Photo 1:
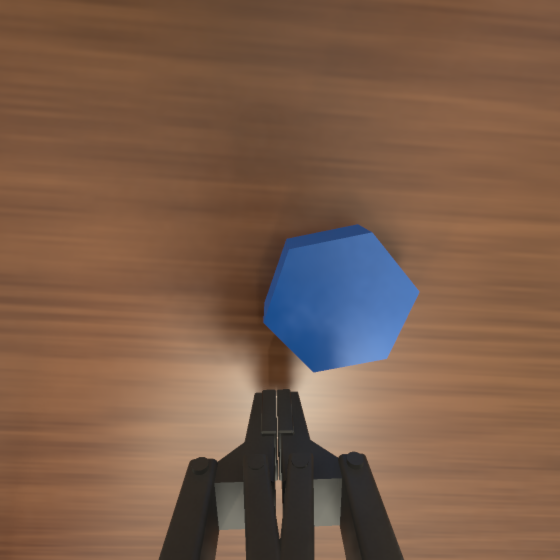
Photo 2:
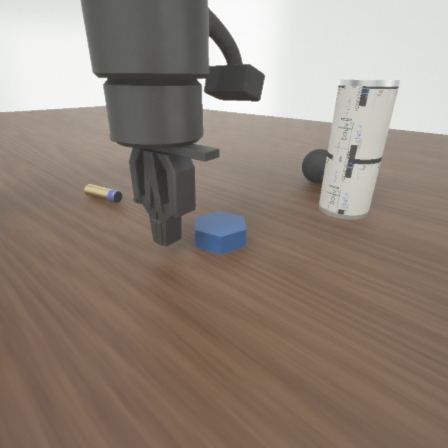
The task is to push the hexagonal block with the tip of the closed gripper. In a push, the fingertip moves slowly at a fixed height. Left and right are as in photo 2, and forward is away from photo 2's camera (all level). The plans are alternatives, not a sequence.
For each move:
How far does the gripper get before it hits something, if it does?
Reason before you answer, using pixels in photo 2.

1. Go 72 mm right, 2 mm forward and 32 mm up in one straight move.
Path of the gripper's tip: [167, 239] to [254, 205]
Height above the table: 12 mm to 43 mm
Nothing is in the way.
Answer: All the way

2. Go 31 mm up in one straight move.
Path of the gripper's tip: [167, 239] to [164, 206]
Height above the table: 12 mm to 42 mm
Nothing is in the way.
Answer: All the way

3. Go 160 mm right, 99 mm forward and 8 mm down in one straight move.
Path of the gripper's tip: [167, 239] to [320, 204]
Height above the table: 12 mm to 4 mm
After 13 mm, a finger hits the hexagonal block at [195, 229].
Answer: About 13 mm

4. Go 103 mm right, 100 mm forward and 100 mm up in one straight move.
Path of the gripper's tip: [167, 239] to [280, 103]
Height above the table: 12 mm to 112 mm
Nothing is in the way.
Answer: All the way
